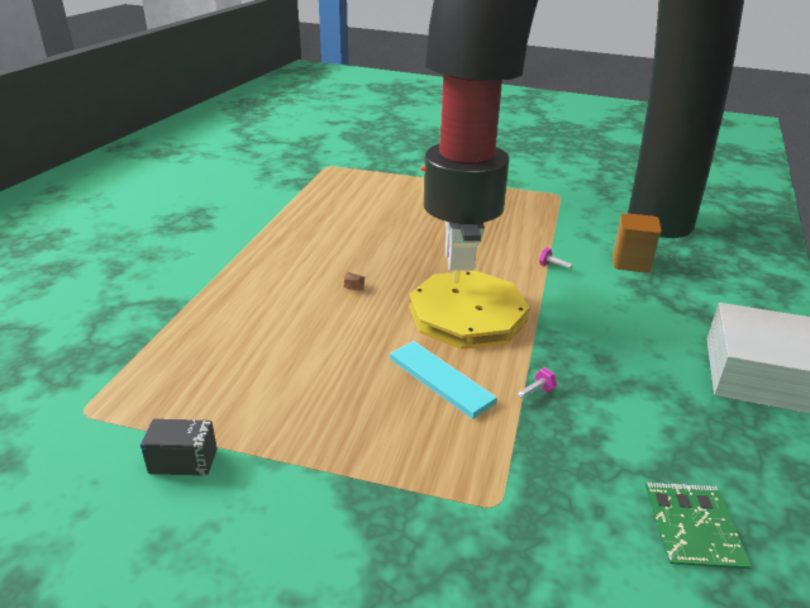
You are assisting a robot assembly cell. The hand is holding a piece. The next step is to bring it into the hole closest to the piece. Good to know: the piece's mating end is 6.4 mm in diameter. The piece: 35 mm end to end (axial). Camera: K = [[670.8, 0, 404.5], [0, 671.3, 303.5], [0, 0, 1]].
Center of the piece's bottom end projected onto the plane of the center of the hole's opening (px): [455, 290]
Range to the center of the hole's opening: 64.8 cm
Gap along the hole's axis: 9.1 mm
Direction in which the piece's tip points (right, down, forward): [-0.05, 0.84, 0.54]
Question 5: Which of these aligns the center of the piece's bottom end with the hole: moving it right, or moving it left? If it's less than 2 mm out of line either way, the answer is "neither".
neither
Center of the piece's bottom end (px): [456, 282]
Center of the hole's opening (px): [456, 290]
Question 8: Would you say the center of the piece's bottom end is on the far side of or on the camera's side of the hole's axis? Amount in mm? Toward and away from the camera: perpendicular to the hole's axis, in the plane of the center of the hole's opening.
Can't tell exactly from this view: probably between 2.0 mm to the camera's side and 8.0 mm to the far side. I'd look again from closer, or from another side.
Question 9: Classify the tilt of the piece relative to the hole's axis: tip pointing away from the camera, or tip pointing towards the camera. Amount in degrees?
Can't tell exactly from this view: somewhere between 21.0° towards and 20.0° away. I'd look again from closer, or from another side.
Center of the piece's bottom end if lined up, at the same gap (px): [456, 282]
